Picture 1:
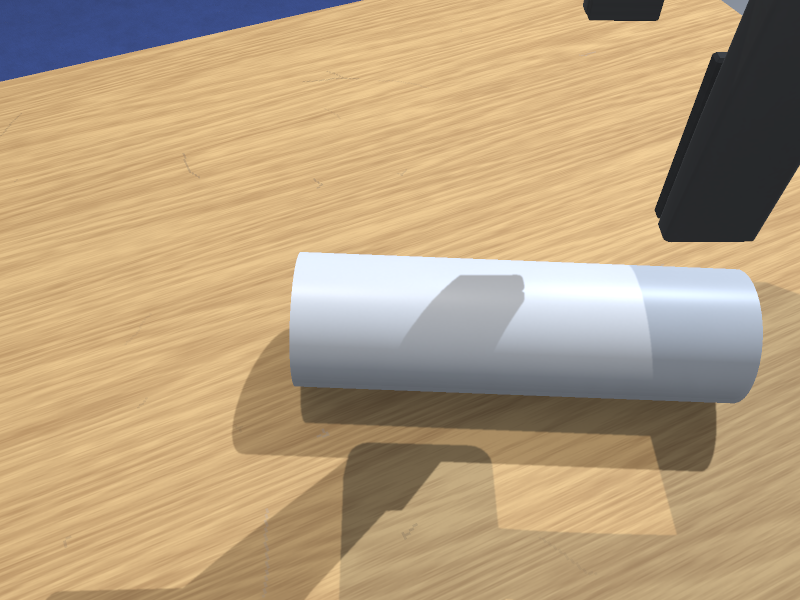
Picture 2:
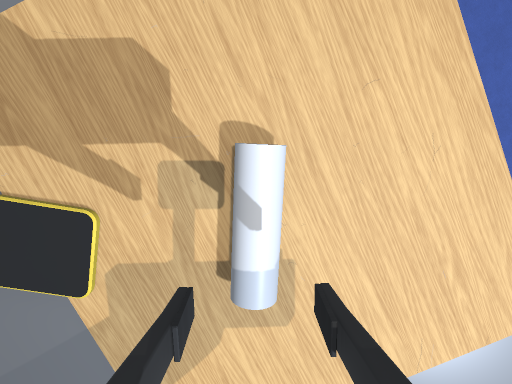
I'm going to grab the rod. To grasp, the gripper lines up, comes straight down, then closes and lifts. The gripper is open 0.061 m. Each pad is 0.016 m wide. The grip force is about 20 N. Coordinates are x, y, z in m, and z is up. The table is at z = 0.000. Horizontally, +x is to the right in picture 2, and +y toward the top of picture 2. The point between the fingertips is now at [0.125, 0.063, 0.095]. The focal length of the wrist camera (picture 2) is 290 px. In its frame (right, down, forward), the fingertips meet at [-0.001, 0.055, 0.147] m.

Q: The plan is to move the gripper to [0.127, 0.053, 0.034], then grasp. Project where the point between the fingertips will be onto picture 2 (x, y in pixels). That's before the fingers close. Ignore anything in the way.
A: [256, 266]

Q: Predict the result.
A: It slips out of the fingers as they lift.
